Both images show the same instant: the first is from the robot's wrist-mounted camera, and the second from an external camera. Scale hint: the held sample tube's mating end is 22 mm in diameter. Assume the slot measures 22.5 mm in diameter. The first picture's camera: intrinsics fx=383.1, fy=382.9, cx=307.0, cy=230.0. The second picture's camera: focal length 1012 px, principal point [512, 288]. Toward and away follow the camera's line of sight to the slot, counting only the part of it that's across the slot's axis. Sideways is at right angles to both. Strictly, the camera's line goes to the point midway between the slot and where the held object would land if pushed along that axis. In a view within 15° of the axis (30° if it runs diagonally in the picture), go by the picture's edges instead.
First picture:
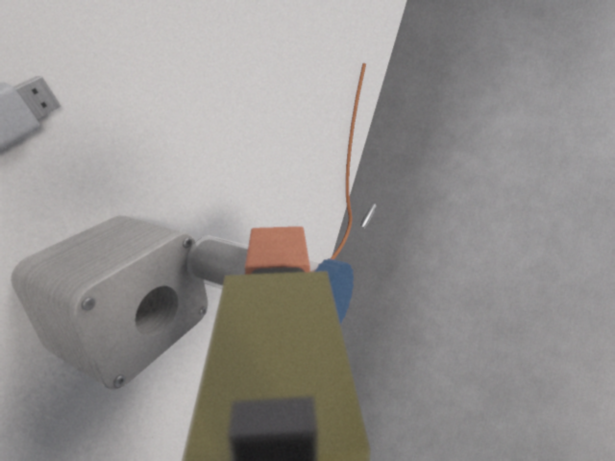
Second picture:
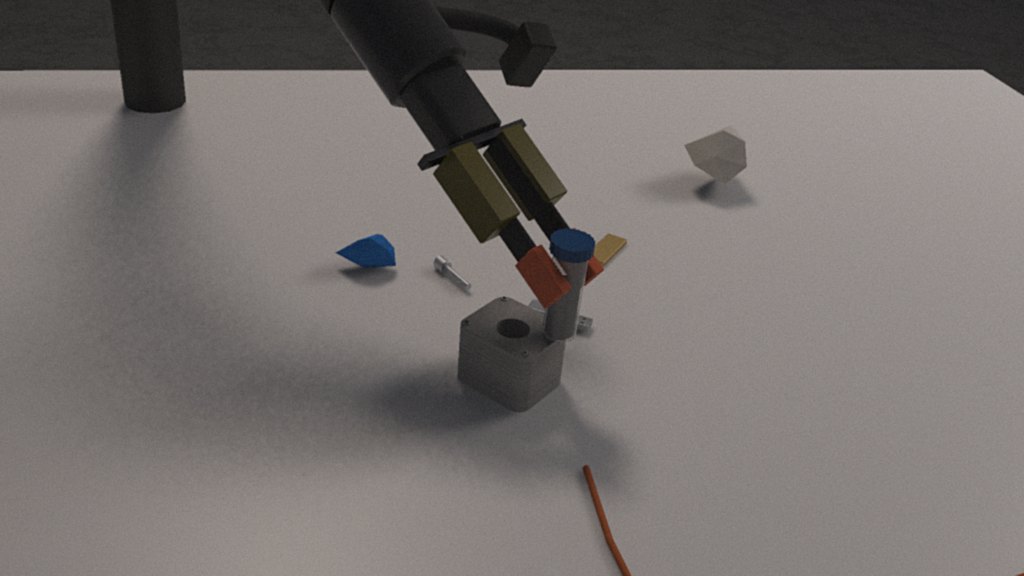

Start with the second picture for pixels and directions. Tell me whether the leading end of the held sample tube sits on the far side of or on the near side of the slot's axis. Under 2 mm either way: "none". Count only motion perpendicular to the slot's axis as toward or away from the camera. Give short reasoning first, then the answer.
The second picture: tip at [558, 333], slot at [513, 328]
The first picture: tip at [203, 258], slot at [157, 311]
Let g be the gap along the axis, d the offset away from the second picture's camera, and s the offset to the right in the second picture
s ≈ 29.6 mm
In the second picture it looks -0.3 mm out along the axis: 0.82 g + 0.57 d - 0.02 s = -0.3
In the first picture it looks 6.6 mm out along the axis: 0.72 g - 0.69 d + 0.04 s = 6.6
Solving: g = 3.4 mm, d = -4.3 mm
=> Near side
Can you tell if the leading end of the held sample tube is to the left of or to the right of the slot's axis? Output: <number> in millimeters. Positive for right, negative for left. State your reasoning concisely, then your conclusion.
Tip at [558, 333], slot at [513, 328]
Gap along the axis ≈ 3.3 mm
Pushed straight in, it lands at [558, 337]
Its miss has a component of 45.8 px right
Scale that way ≈ 1.55 px/mm
Offset = 45.8 / 1.55 = 29.5 mm
=> +29.5
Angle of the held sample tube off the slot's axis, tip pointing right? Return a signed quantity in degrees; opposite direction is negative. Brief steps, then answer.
Tip at [558, 333]
50 mm back along its center line: [568, 267]
If it were straight, that would be at [566, 267]
The difference has a component of 1.8 px right
At about 1.63 px/mm, that's 1.8 / 1.63 = 1.1 mm
Its rear end leans asin(1.1 / 50) = 1° that way, so its tip points left
=> -1
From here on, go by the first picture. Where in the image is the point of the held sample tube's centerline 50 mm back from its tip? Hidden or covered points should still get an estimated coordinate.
[295, 284]
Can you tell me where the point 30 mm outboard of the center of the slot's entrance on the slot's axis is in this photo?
[209, 333]
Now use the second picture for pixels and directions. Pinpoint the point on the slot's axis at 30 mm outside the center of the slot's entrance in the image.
[516, 289]
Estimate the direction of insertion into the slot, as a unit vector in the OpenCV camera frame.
[-0.08, 0.84, 0.54]
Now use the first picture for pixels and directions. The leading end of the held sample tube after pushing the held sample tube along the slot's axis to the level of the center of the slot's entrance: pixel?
[197, 256]
